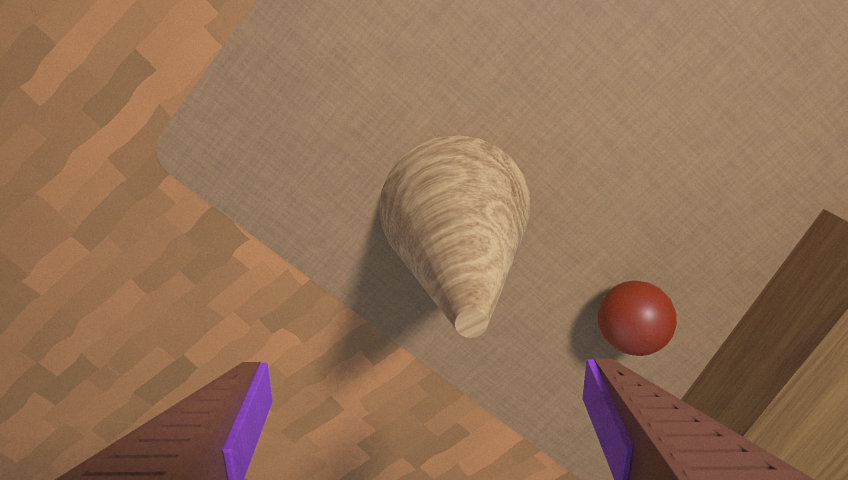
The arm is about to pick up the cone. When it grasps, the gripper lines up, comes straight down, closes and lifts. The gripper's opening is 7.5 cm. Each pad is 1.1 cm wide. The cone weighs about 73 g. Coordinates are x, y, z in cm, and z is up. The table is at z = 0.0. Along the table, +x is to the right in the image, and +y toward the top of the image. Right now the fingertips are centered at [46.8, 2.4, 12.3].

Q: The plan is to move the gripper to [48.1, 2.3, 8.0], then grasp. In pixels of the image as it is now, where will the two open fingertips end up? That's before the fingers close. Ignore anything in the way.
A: [346, 298] and [591, 295]

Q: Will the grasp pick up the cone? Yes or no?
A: Yes

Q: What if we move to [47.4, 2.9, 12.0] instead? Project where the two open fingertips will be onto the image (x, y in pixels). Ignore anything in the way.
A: [295, 356] and [606, 353]

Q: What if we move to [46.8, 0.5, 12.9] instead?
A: [271, 462] and [583, 459]

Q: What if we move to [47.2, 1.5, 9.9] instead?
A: [306, 357] and [571, 354]

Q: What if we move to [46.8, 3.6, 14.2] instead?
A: [242, 387] and [613, 383]

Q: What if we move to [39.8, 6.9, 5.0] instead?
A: [90, 129] and [322, 127]
